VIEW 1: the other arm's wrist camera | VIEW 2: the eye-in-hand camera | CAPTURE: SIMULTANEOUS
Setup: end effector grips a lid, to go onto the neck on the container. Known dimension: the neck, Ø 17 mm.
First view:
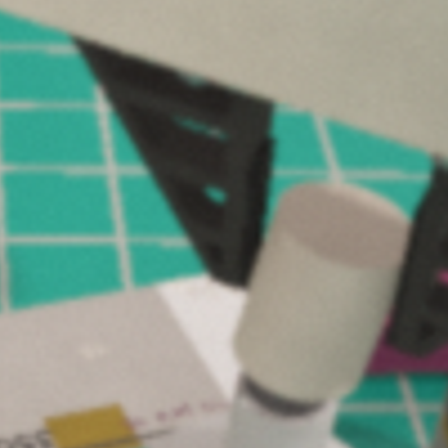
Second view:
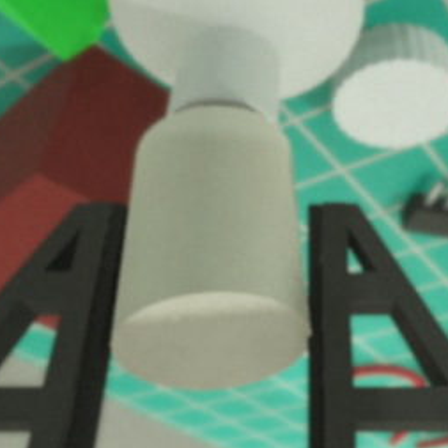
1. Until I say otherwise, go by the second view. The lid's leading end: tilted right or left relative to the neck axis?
Left
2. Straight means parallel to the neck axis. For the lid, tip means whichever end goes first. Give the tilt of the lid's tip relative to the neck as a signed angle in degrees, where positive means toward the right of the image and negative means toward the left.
-5.2°
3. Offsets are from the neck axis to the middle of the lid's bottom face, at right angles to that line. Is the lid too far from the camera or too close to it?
Too close to the camera, by 1.4 mm.
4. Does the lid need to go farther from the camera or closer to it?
Farther from the camera, by 1.4 mm.
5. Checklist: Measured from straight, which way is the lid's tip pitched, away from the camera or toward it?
The tip is pitched 4.2° away from the camera.
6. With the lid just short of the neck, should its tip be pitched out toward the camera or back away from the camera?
Out toward the camera
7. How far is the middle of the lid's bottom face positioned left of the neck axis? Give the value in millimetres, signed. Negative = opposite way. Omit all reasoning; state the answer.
0.4
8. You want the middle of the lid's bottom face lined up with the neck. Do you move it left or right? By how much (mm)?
0.4 mm right
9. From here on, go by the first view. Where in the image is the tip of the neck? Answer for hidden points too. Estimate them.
(287, 387)
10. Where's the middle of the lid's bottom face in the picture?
(295, 356)
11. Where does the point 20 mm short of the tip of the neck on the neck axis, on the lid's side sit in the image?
(308, 293)
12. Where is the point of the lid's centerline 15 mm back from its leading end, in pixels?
(322, 286)
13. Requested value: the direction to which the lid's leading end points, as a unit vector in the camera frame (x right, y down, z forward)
[-0.18, 0.72, 0.67]
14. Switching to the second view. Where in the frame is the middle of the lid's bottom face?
(215, 159)
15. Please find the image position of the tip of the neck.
(221, 135)
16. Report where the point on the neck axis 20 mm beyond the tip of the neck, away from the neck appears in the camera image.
(205, 254)
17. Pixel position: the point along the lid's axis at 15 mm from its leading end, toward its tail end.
(214, 249)
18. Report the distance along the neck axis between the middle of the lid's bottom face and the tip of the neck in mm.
5.7 mm
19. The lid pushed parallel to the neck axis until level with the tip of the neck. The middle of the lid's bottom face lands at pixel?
(219, 128)
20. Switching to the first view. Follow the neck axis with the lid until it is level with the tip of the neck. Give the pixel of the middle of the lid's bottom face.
(290, 382)
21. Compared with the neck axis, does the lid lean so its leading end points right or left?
Left
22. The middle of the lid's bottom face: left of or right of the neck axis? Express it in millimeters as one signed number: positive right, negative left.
0.2
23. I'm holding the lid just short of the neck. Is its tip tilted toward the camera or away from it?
Toward the camera.
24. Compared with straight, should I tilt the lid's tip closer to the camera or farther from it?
Farther from the camera.
